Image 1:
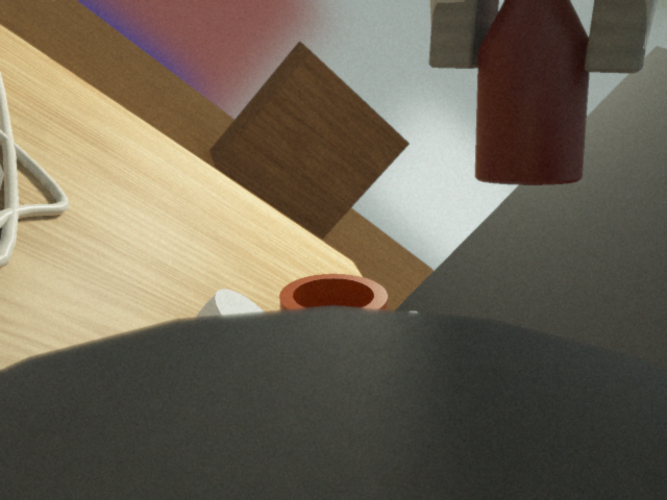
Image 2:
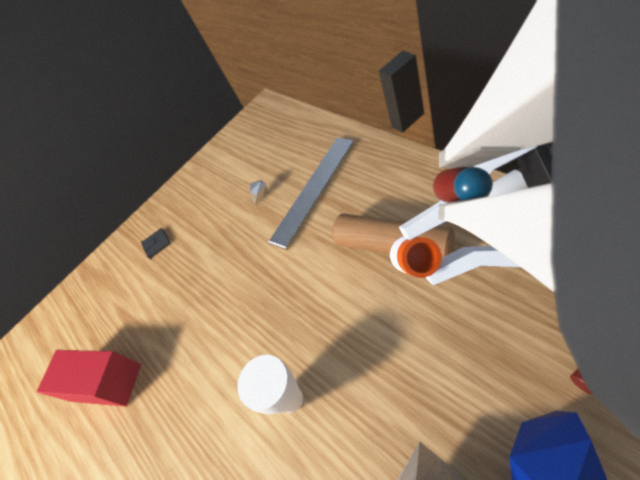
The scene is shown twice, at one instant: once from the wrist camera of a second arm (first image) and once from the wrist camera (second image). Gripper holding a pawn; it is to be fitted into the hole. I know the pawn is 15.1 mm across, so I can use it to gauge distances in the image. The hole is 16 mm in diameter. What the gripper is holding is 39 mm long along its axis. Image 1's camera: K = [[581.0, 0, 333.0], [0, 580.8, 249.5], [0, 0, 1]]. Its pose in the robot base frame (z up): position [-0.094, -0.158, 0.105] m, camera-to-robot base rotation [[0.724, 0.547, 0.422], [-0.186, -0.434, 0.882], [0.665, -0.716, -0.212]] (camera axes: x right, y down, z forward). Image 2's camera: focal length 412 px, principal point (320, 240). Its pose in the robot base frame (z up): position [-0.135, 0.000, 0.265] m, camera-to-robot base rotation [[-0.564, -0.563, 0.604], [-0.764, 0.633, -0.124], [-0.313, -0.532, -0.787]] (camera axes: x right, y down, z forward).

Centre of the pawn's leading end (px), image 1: (526, 180)
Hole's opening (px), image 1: (333, 294)
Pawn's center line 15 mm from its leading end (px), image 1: (531, 74)
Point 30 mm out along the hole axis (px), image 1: (333, 141)
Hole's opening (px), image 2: (421, 257)
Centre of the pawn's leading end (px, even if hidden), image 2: (449, 185)
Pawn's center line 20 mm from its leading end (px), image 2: (463, 185)
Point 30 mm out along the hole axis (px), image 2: (442, 263)
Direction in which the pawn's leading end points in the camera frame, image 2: [0.05, -0.12, 0.99]
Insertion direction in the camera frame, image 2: [-0.06, -0.04, 1.00]
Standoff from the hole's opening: 27.7 mm
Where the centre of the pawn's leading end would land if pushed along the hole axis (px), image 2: (429, 190)
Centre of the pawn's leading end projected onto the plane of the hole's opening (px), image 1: (507, 344)
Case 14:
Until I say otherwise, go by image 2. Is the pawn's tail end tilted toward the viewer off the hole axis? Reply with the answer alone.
Yes
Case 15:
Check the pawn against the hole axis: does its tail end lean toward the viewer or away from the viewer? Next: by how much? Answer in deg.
Toward, 6.3 deg
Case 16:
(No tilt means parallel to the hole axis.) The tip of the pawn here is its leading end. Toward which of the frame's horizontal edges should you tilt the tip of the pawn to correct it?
Toward the bottom edge
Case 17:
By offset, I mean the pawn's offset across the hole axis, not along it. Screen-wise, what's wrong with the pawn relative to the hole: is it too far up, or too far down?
It's too far up on the screen.
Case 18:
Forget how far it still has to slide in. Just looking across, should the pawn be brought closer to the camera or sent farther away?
closer
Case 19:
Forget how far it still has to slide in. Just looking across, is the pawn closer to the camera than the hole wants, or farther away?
farther away
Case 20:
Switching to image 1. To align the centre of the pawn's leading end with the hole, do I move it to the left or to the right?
Left
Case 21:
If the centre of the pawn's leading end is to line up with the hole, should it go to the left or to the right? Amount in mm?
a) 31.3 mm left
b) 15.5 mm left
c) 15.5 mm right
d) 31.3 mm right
a
